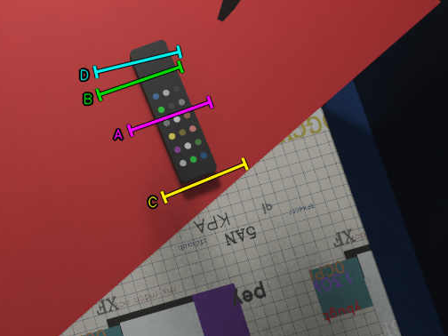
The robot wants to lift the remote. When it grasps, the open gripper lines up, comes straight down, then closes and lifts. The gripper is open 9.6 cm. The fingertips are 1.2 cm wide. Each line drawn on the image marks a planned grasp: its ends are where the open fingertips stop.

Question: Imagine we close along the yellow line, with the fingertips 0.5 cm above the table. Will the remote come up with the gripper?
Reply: No
